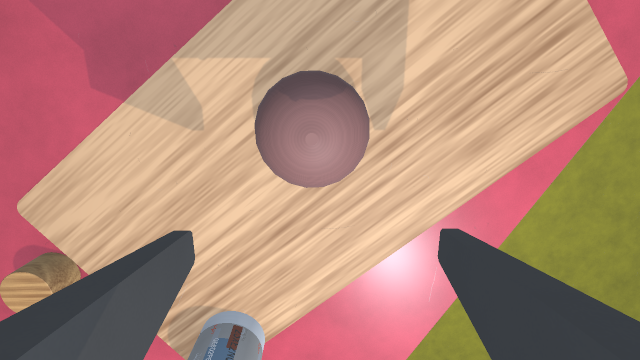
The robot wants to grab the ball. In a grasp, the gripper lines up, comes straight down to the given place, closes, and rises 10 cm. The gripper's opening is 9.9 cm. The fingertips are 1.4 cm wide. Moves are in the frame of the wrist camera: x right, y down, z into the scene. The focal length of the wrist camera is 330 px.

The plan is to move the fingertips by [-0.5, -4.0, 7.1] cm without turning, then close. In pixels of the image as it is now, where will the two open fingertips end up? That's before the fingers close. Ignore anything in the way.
[230, 157] and [390, 156]

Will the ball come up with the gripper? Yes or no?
Yes

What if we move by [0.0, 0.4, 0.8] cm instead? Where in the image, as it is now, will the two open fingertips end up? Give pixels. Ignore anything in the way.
[200, 251] and [432, 249]

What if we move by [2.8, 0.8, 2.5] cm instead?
[272, 252] and [478, 250]
